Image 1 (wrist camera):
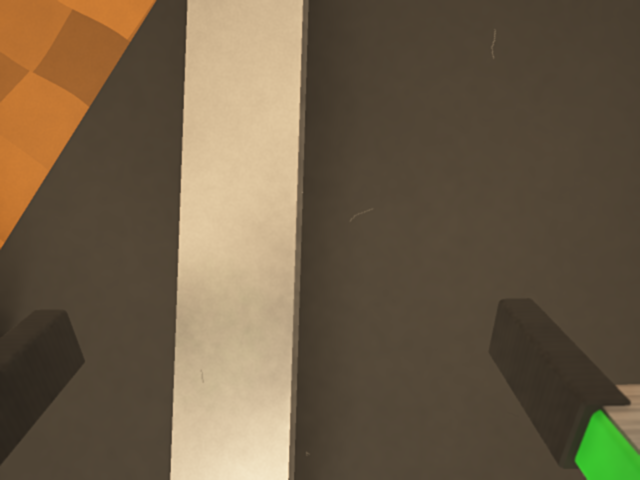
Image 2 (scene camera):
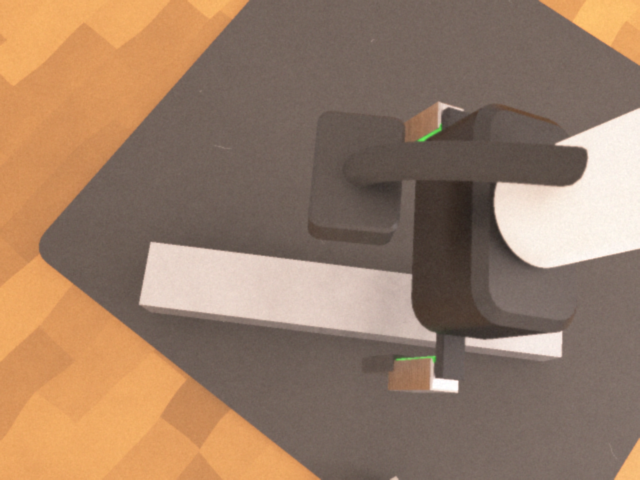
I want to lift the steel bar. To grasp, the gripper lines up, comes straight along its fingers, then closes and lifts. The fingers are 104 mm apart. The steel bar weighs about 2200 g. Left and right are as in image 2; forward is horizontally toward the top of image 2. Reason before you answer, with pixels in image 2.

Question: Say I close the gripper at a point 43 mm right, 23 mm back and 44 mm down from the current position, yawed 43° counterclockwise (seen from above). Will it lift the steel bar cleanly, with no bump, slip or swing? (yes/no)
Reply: Open fingertips: (389, 250) and (504, 384)
Their height above the table: 10 mm
Way in: clear.
The fingers overlap it by 26 mm from their tips.
They meet a corner or a slope.
That's too steep for friction to hold.
Answer: no
